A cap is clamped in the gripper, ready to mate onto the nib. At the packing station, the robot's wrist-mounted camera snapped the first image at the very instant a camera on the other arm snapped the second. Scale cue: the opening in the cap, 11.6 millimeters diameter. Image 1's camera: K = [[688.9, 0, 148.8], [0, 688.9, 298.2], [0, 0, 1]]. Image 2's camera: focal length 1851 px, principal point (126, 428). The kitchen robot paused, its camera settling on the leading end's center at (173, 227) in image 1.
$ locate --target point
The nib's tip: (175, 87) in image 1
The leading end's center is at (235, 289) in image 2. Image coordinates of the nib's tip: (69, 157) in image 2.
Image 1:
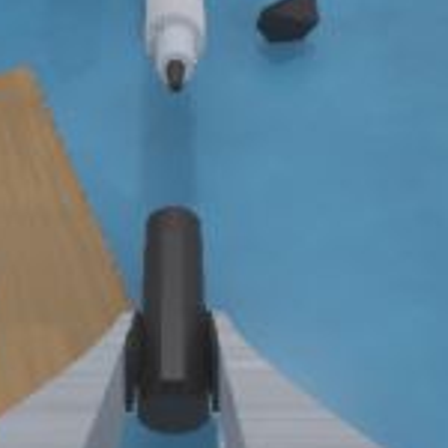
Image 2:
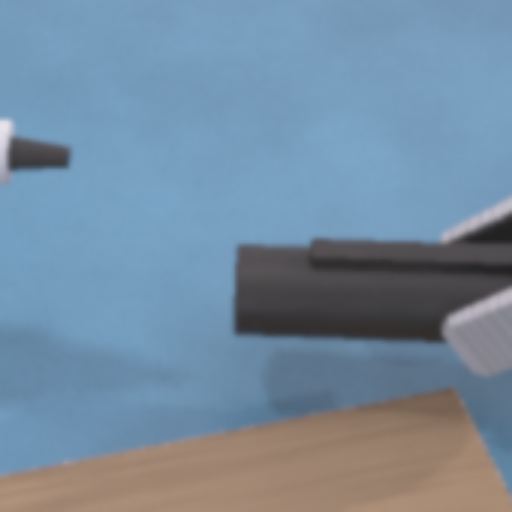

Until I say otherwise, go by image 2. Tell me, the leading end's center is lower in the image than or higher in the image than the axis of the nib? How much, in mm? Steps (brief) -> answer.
Leading end at (235, 289), nib at (69, 157)
Gap along the axis ≈ 26.8 mm
Pushed straight on, it lands at (70, 278)
Its miss has a component of 121.1 px toward the bottom of the picture
Scale that way ≈ 6.4 px/mm
Offset = 121.1 / 6.4 = 18.9 mm
Answer: Lower, 18.9 mm
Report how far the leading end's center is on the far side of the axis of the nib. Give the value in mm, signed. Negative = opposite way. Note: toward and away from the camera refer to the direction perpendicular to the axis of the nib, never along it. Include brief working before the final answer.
Image 2: leading end at (235, 289), nib at (69, 157)
Image 1: leading end at (173, 227), nib at (175, 87)
Let g be the gap along the axis, d the offset away from image 2's camera, and s the offset downward in image 2
s ≈ 18.9 mm
In image 2 it looks 27.9 mm out along the axis: 1.0 g + 0.09 d = 27.9
In image 1 it looks -1.0 mm across the axis (right is positive): 0.76 d - 0.65 s = -1.0
Solving: g = 26.6 mm, d = 14.8 mm
Answer: +14.8
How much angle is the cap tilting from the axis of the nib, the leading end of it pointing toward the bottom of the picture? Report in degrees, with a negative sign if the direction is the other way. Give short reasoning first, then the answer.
Leading end at (235, 289)
30 mm back along its center line: (423, 296)
If it were straight, that would be at (422, 302)
The difference has a component of 6.1 px toward the top of the picture
At about 6.27 px/mm, that's 6.1 / 6.27 = 1.0 mm
Its rear end leans asin(1.0 / 30) = 2° that way, so its leading end points toward the bottom of the picture
Answer: +2
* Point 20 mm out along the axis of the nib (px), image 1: (176, 133)
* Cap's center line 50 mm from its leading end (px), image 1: (173, 383)
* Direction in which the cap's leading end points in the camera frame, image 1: [0.02, -0.72, 0.69]
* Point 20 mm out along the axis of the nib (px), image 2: (200, 165)
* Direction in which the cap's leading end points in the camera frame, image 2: [-1.00, -0.04, 0.08]
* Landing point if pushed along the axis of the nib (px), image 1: (173, 163)
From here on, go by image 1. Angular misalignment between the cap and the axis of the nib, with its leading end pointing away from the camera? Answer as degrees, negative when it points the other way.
+3
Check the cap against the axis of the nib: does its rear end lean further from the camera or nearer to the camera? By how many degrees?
Nearer, 3°
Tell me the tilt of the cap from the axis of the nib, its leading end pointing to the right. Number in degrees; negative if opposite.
0
